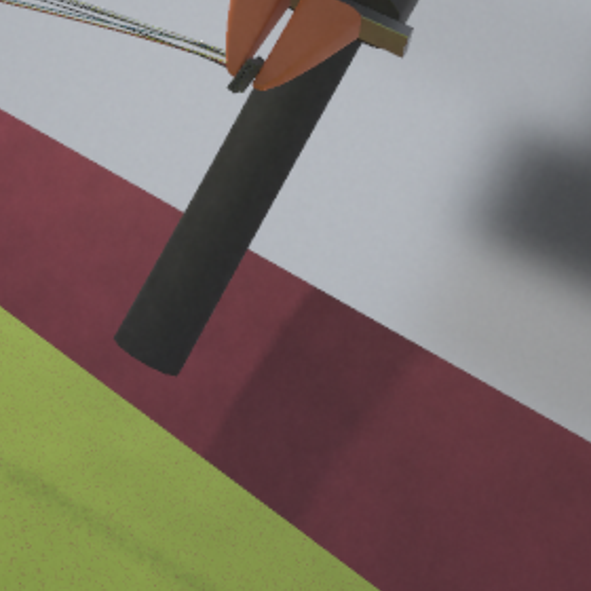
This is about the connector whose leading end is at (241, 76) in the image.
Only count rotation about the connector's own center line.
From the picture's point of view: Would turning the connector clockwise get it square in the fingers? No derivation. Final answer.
no
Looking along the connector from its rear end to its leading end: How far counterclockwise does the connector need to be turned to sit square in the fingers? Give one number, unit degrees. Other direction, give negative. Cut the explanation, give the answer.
-15
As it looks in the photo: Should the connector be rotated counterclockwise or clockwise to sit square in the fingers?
counterclockwise
